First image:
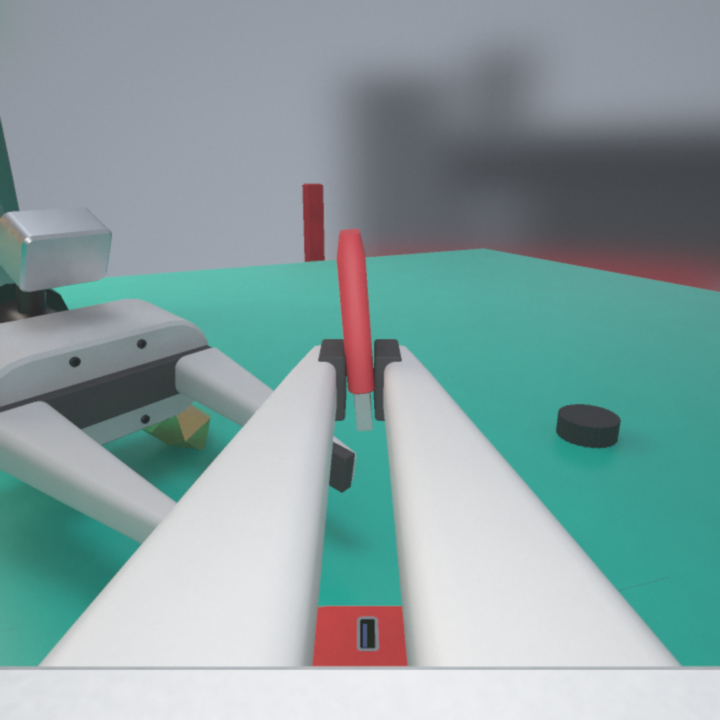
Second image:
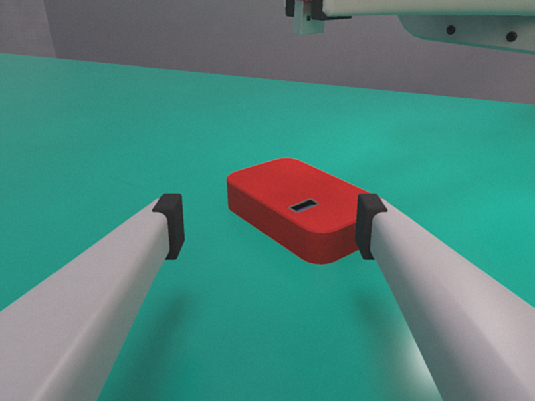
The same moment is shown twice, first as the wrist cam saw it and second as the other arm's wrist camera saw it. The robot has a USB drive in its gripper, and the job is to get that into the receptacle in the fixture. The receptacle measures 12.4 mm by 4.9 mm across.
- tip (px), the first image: (364,421)
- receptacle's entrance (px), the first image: (367,633)
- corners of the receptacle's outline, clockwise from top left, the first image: (360,619), (374,619), (375,648), (360,648)
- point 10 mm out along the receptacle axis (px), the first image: (367,608)
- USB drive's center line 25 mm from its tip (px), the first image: (357,337)
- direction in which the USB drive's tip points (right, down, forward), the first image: [0.08, 0.95, 0.32]
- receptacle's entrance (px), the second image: (303,205)
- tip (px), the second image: (308,32)
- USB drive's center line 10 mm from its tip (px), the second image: (310,4)
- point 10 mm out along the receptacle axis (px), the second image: (304,185)
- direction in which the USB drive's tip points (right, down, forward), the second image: [-0.04, 0.85, 0.53]
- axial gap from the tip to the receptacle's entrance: 74.6 mm
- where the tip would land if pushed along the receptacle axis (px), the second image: (303,207)
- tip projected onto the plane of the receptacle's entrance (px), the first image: (363,630)
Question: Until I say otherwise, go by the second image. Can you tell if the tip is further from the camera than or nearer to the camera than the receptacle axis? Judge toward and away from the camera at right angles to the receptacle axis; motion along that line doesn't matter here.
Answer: nearer
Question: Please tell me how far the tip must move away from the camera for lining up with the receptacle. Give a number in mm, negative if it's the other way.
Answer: 1.7
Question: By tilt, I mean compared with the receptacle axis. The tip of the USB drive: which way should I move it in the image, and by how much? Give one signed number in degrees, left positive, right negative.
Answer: -2.9°
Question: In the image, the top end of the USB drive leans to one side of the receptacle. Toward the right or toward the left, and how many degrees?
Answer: Toward the right, 2.9°
